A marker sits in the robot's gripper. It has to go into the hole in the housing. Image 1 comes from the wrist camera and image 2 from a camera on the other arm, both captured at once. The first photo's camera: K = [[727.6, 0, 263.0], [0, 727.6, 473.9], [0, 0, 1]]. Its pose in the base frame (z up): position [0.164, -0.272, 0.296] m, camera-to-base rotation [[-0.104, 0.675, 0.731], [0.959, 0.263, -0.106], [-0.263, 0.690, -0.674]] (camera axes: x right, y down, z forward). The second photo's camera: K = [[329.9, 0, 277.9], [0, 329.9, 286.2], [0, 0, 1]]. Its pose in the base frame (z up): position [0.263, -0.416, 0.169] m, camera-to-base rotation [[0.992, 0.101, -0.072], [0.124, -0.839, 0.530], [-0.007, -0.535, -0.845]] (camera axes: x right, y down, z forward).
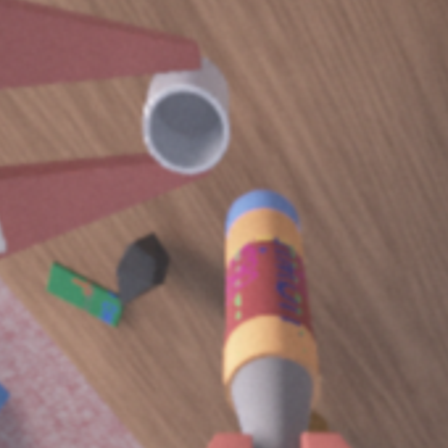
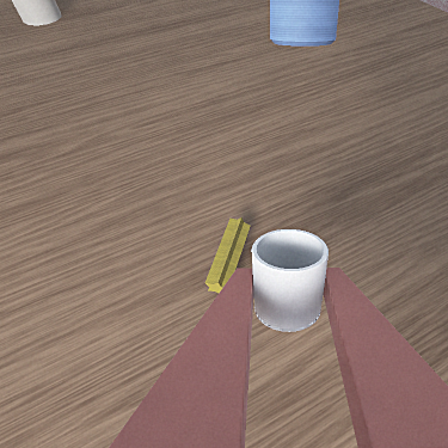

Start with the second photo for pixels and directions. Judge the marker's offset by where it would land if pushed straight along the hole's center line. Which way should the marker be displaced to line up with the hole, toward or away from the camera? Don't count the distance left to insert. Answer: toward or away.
toward
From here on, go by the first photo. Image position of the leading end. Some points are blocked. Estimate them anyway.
(262, 223)
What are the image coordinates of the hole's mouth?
(186, 131)
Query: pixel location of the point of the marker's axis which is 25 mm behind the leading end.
(266, 275)
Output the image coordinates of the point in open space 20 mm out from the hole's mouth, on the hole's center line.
(183, 159)
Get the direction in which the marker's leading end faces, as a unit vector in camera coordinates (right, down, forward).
[-0.03, -0.72, 0.70]
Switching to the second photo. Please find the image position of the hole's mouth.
(290, 248)
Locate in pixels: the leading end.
(302, 43)
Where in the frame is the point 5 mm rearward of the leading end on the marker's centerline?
(303, 20)
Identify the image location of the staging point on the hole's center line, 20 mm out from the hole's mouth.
(292, 193)
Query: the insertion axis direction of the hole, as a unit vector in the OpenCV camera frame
[-0.01, 0.76, 0.65]
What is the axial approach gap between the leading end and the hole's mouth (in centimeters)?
5.49
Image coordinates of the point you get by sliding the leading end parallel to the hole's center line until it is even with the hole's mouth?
(294, 217)
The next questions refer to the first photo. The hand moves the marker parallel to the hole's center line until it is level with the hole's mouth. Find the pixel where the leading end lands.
(257, 137)
